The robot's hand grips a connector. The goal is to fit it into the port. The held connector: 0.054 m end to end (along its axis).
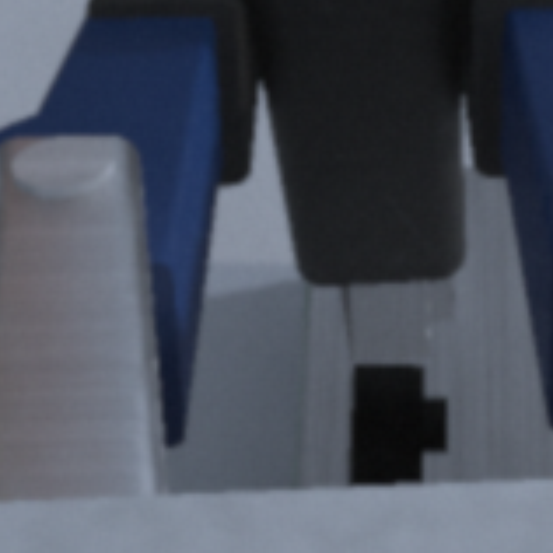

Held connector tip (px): (389, 298)
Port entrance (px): (387, 424)
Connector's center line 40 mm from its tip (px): (359, 8)
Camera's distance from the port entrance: 15.8 cm
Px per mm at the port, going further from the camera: 10.3
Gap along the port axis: 19.8 mm
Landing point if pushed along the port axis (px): (388, 400)
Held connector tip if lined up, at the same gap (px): (387, 324)
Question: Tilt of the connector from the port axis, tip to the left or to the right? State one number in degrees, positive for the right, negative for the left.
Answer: 2.9
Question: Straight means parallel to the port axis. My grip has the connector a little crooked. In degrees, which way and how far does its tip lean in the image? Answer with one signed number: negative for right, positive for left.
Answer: -2.9°
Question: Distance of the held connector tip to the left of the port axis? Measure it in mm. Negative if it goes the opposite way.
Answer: -0.1
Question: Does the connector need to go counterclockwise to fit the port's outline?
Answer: No
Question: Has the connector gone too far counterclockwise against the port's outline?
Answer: Yes
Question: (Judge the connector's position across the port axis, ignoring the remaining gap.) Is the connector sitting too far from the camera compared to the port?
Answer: Yes
